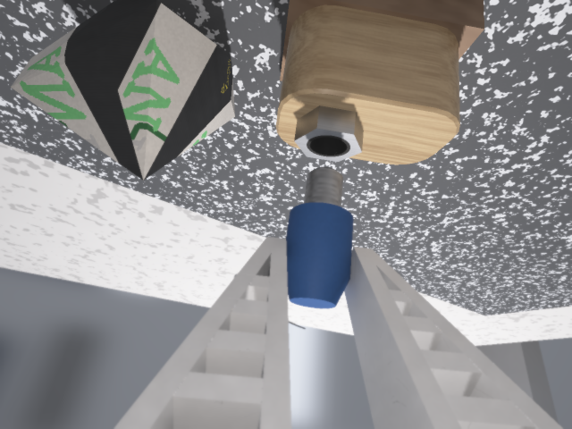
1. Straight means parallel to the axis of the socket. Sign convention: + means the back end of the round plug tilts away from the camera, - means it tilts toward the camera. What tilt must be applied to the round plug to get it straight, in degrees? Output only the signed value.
+9
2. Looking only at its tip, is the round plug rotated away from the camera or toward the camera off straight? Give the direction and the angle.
Away from the camera, 9°
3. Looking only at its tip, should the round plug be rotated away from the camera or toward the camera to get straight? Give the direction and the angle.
Toward the camera, 9°
